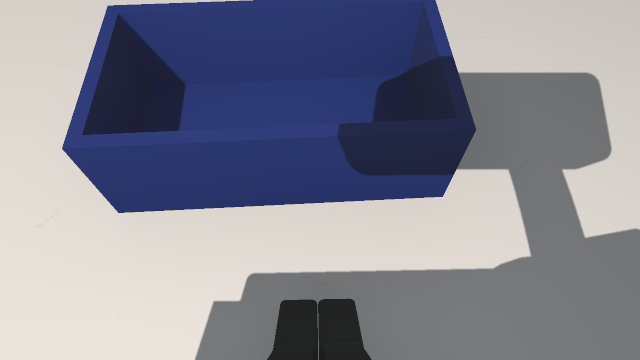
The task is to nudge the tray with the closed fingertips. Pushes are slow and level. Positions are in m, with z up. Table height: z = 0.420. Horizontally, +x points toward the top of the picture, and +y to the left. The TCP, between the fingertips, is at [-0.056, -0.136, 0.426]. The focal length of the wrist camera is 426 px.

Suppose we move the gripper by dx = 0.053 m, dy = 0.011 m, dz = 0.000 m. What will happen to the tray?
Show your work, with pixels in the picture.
The push goes from [317, 316] to [283, 153].
In the picture, it goes mostly up.
The center of mass is at [278, 110]. Projected to the push's height, it's at [280, 125].
The push's line passes through the center of mass.
Pushing up, through the center of mass, slides it with almost no turn.
Answer: It slides along with almost no turn.

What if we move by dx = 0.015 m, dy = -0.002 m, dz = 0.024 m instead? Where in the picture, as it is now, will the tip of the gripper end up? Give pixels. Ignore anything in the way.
[327, 224]
